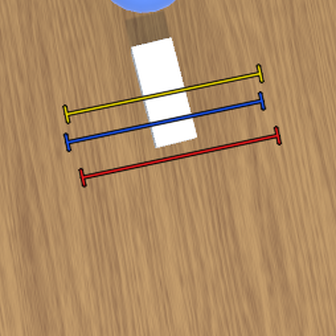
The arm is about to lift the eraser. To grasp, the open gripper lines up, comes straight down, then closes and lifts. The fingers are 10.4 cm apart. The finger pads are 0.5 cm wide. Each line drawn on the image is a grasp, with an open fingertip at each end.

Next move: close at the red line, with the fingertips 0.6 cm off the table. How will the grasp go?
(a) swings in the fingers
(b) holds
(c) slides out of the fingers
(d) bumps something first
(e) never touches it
e
